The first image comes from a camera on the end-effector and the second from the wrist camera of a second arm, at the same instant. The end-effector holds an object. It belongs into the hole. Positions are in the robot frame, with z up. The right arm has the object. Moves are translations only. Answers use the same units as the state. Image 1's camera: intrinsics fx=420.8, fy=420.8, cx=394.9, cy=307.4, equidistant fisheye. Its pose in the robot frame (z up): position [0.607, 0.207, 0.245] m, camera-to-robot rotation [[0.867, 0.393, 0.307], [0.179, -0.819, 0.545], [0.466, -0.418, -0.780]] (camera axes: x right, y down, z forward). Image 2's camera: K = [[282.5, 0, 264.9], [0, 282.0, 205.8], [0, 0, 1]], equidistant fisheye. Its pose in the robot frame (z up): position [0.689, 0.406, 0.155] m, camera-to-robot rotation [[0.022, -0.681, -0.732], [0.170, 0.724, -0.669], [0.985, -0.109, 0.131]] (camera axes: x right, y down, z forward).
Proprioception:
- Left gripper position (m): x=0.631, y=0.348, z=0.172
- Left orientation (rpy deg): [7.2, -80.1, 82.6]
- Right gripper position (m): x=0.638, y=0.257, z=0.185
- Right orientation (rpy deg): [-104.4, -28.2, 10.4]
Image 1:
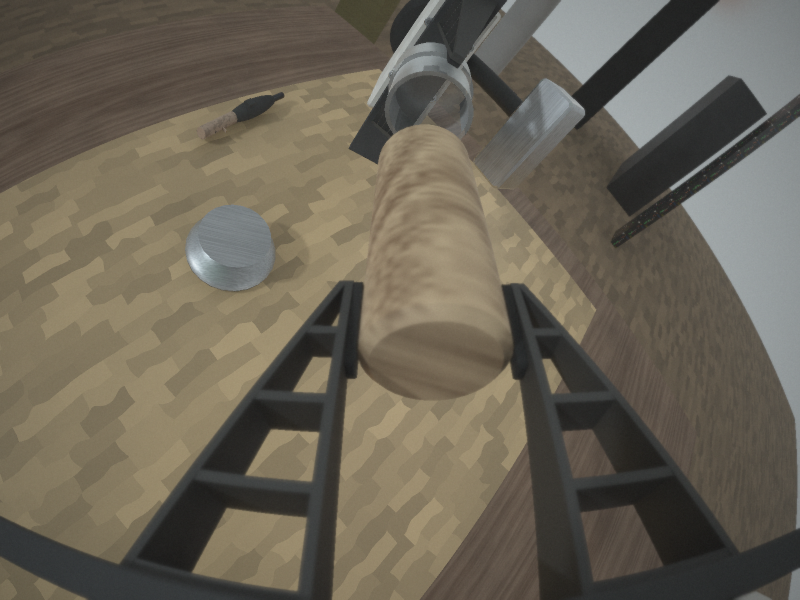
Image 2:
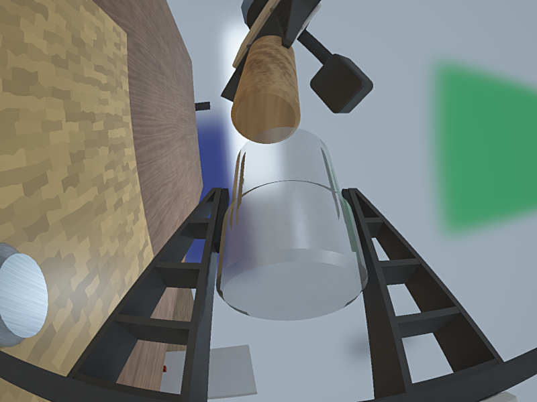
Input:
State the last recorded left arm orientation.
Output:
[7.2, -80.1, 82.6]
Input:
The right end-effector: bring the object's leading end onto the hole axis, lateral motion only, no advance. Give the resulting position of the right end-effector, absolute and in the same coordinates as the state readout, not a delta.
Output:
x=0.635, y=0.258, z=0.191
